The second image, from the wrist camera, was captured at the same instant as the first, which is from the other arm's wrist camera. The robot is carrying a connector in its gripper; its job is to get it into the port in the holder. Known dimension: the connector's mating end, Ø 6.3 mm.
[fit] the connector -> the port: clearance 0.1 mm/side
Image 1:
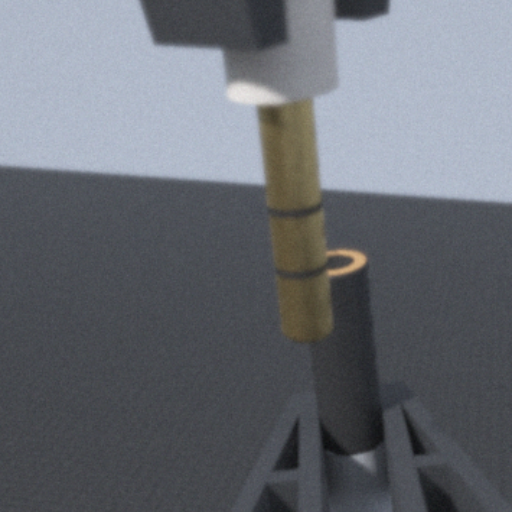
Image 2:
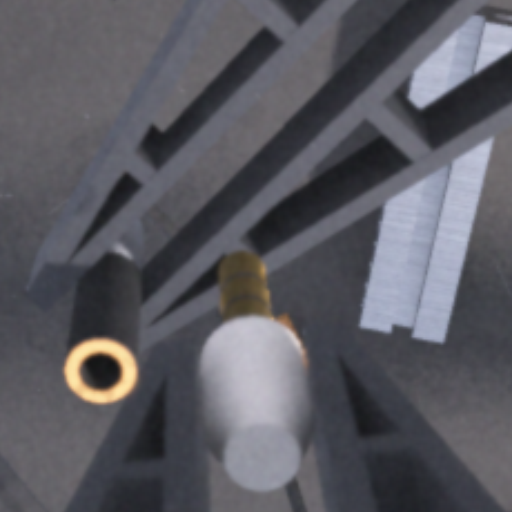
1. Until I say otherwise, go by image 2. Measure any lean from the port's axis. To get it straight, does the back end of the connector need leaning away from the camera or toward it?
Away from the camera
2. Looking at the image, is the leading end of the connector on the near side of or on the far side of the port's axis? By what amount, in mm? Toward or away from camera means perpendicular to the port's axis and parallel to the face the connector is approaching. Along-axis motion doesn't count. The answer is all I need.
16 mm to the near side
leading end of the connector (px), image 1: (308, 335)
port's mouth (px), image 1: (332, 262)
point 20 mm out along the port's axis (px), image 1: (317, 128)
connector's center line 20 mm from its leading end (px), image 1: (292, 179)
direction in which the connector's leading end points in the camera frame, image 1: [0.09, 0.87, 0.49]
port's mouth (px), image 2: (100, 371)
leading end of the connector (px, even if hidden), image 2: (241, 269)
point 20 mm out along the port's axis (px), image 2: (93, 445)
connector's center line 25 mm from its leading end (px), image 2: (250, 346)
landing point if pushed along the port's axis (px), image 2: (241, 268)
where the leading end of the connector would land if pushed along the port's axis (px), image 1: (308, 337)
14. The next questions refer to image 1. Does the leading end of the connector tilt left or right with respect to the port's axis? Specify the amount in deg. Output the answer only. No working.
1.7 degrees left
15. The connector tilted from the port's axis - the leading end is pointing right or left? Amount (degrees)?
1.7 degrees left
